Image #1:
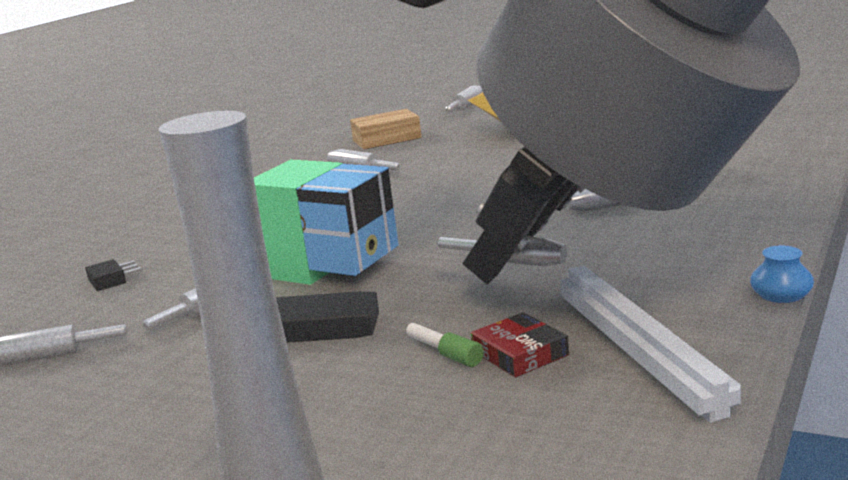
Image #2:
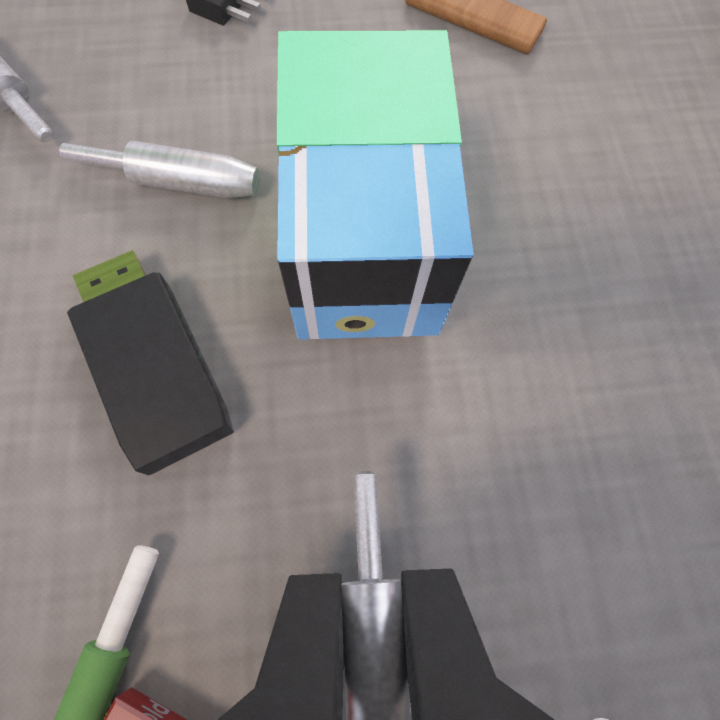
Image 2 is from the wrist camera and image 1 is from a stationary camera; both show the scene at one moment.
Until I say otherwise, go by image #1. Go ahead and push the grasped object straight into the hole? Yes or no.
No. Move the grasped object 4 mm toward the bottom of the picture and 1 mm to the far side. Then guide it straight in.
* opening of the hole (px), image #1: (371, 244)
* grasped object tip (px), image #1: (439, 242)
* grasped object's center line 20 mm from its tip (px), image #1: (488, 247)
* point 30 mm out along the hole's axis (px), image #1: (439, 252)
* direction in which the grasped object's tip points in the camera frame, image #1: [-0.86, -0.08, 0.50]
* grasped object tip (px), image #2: (364, 472)
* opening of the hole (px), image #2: (355, 324)
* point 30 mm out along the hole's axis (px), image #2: (361, 474)
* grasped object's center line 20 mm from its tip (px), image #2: (371, 595)
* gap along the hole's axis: 30 mm
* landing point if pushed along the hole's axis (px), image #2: (357, 316)
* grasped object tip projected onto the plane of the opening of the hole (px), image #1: (370, 235)
